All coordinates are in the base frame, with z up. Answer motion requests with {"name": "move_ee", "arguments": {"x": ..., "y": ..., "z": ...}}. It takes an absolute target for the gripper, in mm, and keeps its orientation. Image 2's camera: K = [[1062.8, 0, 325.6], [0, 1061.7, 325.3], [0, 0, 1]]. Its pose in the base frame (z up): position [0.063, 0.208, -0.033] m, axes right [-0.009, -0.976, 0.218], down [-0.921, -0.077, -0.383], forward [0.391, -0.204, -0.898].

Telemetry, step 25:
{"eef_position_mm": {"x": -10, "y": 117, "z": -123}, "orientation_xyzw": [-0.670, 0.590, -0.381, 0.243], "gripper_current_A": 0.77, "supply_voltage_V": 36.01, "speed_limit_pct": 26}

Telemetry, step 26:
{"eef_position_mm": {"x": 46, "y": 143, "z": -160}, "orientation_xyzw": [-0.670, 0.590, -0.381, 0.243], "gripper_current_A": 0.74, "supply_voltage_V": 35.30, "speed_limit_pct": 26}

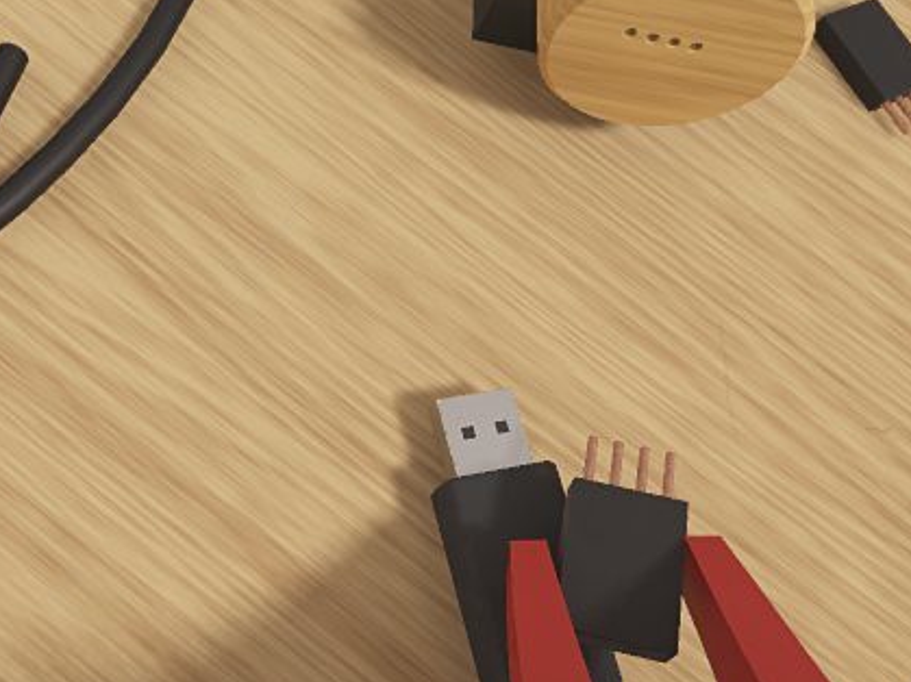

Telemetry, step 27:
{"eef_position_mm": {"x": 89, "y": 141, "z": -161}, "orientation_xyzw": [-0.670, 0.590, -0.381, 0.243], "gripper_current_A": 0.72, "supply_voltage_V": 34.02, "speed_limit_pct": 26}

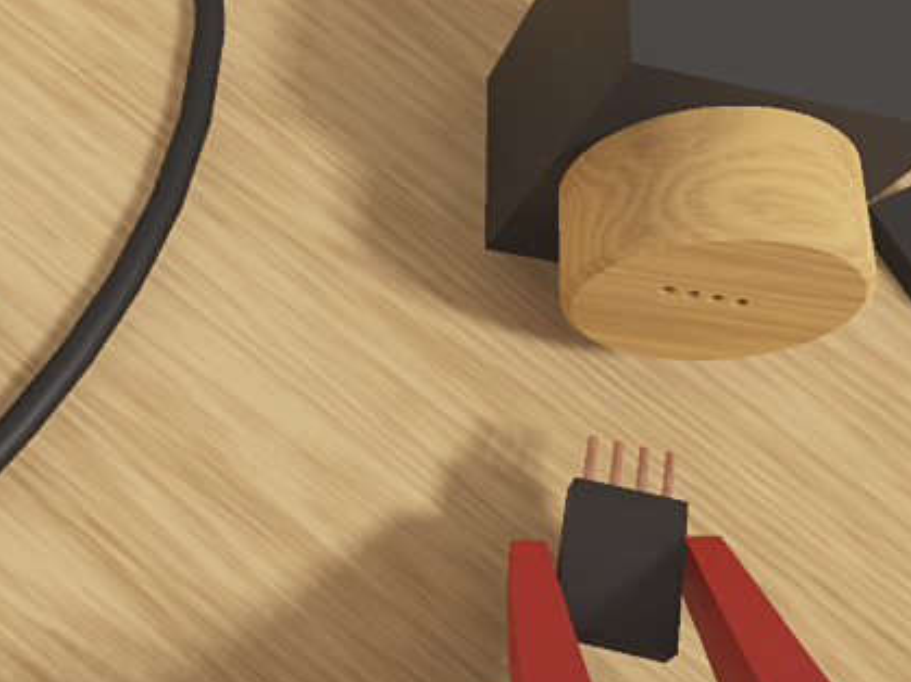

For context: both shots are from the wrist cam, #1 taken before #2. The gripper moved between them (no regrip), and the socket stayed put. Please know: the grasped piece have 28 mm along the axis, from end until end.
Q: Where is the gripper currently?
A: {"x": 89, "y": 141, "z": -161}

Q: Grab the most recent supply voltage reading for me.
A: 34.02 V
